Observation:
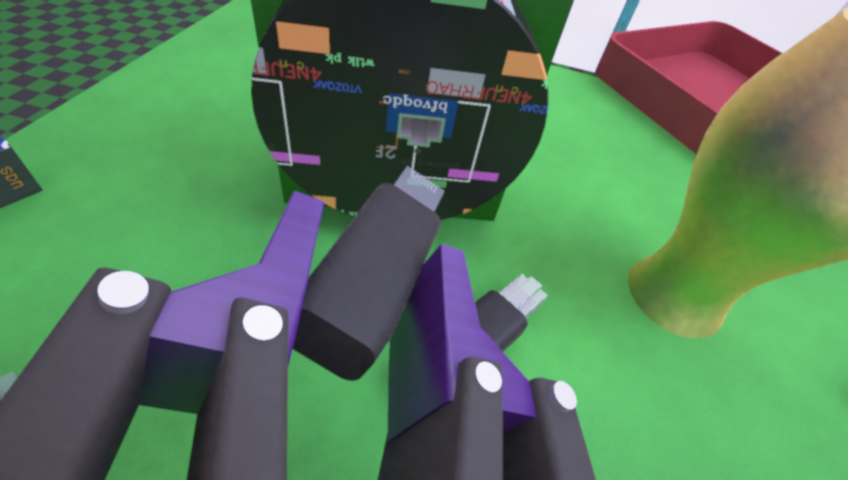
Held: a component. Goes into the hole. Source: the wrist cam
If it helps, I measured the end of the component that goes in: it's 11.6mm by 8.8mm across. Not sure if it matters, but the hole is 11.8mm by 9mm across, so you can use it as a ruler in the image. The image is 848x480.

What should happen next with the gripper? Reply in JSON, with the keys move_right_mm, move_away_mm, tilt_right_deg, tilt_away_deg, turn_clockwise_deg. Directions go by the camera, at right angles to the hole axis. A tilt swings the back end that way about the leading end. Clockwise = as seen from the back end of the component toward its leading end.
{"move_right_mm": 0.1, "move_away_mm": -0.8, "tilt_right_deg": 15, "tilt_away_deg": 15, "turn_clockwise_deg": -21}

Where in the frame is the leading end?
(420, 186)

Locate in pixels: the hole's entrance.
(420, 128)

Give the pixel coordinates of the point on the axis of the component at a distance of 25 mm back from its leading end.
(389, 238)

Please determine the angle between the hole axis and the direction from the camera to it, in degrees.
35

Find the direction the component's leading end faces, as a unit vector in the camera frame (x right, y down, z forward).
[0.26, -0.55, 0.79]

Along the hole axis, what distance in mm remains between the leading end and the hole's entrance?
25 mm

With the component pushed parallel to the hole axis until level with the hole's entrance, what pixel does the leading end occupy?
(420, 130)

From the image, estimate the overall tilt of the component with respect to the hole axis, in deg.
21
